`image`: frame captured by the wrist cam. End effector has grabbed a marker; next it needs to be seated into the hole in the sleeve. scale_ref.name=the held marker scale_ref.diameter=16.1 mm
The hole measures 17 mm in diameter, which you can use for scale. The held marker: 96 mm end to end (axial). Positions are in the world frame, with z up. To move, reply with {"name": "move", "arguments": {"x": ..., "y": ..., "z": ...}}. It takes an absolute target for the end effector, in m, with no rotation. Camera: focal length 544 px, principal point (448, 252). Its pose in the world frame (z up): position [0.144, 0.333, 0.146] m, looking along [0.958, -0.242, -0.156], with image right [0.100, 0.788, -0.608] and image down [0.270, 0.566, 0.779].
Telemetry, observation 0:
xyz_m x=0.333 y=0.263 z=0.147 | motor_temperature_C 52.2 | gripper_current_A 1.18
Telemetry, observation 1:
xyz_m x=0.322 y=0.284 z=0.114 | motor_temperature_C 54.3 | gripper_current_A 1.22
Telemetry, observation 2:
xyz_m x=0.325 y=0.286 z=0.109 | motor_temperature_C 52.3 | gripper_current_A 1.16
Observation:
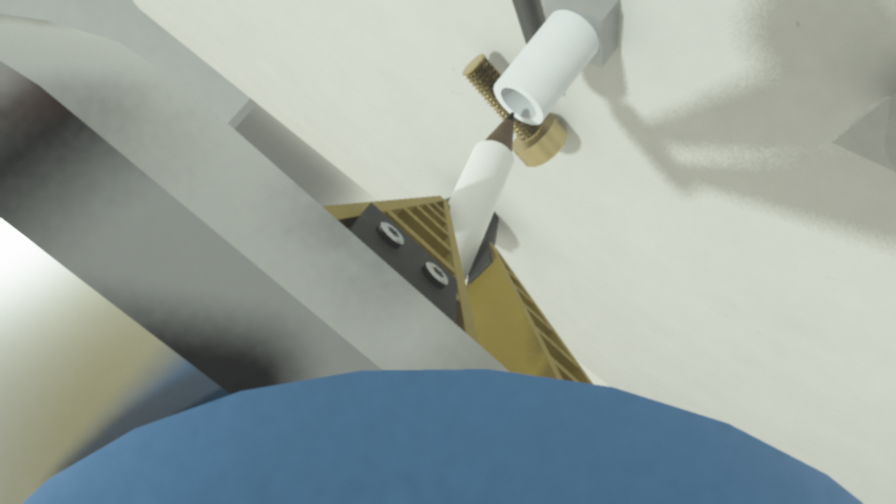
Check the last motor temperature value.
52.3 C

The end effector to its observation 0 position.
{"name": "move", "arguments": {"x": 0.333, "y": 0.263, "z": 0.147}}

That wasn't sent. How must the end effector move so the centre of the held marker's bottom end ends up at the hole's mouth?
{"name": "move", "arguments": {"x": 0.321, "y": 0.286, "z": 0.106}}

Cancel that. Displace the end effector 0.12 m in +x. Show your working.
Now at x=0.325 y=0.286 z=0.109
Move by x=0.120 y=0.000 z=0.000
x: 0.325 + 0.120 = 0.445
y: 0.286 + 0.000 = 0.286
z: 0.109 + 0.000 = 0.109
Answer: {"name": "move", "arguments": {"x": 0.445, "y": 0.286, "z": 0.109}}
